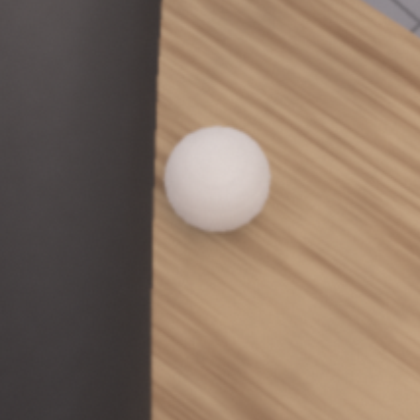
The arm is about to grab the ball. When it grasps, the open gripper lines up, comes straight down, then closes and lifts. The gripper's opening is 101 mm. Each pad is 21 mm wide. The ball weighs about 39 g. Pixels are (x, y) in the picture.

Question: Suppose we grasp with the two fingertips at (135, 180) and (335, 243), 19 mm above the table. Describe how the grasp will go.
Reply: It's held firmly, and lifts cleanly.
